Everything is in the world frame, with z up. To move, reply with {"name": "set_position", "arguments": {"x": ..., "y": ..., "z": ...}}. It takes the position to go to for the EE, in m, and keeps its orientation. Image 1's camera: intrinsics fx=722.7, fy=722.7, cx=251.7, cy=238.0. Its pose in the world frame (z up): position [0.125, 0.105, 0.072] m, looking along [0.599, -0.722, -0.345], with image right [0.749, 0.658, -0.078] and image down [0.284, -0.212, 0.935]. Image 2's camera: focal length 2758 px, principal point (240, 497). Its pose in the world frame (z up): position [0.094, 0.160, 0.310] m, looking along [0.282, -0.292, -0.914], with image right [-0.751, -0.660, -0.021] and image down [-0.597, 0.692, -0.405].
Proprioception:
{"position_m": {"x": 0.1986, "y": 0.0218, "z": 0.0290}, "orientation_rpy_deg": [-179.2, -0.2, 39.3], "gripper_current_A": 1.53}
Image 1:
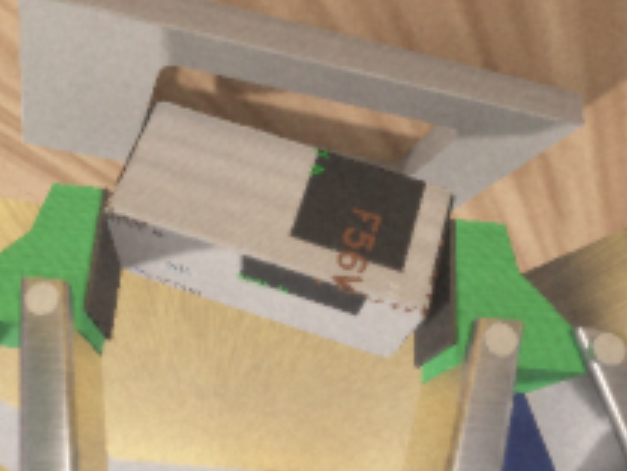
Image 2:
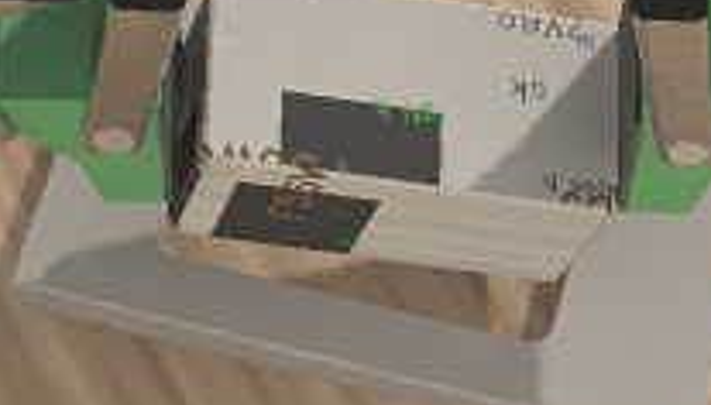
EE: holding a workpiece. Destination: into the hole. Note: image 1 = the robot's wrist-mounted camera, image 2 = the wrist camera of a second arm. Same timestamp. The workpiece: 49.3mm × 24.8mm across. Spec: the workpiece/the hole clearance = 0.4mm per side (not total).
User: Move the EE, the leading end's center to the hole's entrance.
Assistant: {"name": "set_position", "arguments": {"x": 0.1971, "y": 0.0226, "z": 0.0211}}

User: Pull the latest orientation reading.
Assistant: [-179.2, -0.2, 39.3]
